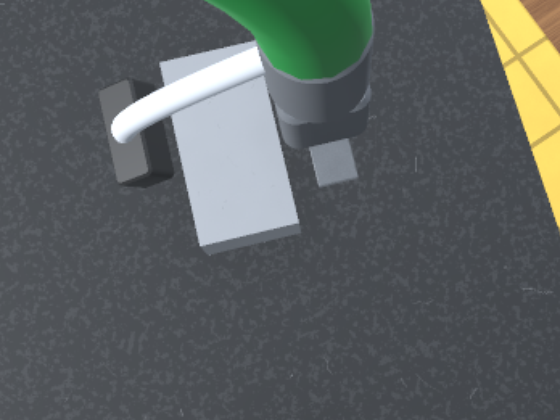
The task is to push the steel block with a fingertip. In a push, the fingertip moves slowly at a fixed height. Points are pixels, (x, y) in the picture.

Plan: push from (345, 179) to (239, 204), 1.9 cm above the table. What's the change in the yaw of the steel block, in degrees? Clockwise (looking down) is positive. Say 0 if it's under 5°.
28
